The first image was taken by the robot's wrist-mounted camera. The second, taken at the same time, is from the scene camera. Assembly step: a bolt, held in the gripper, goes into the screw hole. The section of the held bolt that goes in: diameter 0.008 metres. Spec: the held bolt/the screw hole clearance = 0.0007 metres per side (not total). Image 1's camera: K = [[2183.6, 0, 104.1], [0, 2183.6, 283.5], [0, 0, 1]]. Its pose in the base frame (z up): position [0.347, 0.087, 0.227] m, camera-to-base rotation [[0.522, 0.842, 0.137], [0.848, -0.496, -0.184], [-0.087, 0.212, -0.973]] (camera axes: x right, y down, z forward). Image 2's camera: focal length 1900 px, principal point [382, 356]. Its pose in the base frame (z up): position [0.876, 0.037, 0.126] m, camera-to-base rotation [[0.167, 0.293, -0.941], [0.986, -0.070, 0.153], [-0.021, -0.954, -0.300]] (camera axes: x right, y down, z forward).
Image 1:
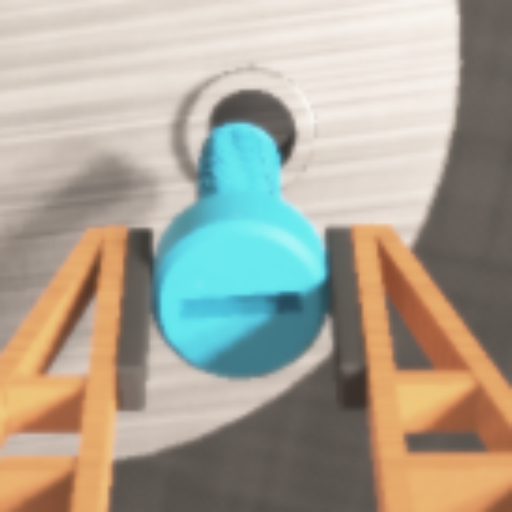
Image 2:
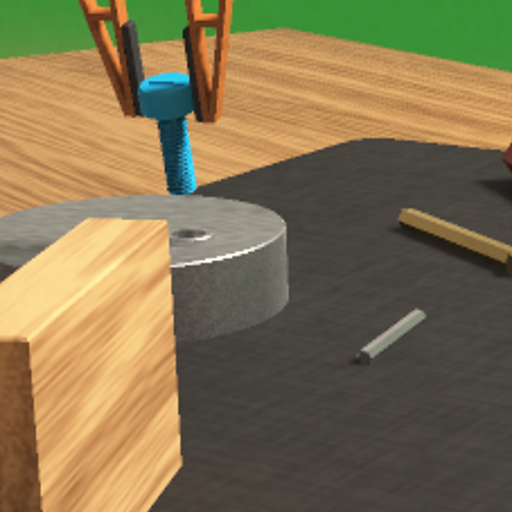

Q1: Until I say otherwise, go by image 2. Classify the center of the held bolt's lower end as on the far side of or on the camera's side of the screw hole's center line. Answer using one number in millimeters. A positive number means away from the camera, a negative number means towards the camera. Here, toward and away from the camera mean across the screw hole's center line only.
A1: -0.1

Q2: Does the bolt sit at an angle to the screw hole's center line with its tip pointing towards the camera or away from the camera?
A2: away

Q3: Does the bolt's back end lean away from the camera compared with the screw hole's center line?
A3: no

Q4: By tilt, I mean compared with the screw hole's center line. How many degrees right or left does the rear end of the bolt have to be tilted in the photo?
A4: 5° right.

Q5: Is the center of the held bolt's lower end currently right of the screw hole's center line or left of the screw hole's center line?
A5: left

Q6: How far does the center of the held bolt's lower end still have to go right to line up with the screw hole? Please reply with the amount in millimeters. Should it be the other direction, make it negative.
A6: 1.1
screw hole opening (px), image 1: [250, 134]
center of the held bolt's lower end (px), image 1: [238, 159]
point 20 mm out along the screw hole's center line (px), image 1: [245, 165]
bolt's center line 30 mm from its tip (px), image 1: [239, 301]
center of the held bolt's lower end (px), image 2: [182, 189]
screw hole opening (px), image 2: [188, 233]
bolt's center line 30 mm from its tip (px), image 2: [166, 86]
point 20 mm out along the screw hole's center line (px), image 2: [184, 160]
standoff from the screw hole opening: 12.2 mm
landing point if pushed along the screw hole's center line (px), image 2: [184, 233]
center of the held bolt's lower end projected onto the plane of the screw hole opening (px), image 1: [241, 140]

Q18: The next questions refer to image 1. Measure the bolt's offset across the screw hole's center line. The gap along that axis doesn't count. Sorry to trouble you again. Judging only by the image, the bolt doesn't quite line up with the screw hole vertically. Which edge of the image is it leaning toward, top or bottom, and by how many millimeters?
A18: Bottom, 0.6 mm

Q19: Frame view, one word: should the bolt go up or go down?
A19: up

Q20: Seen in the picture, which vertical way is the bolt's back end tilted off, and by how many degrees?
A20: Down, 15°

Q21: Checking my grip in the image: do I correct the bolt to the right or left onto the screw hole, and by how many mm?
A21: Right, 0.9 mm

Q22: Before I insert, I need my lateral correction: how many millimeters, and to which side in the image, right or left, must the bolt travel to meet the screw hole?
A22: 0.9 mm, right
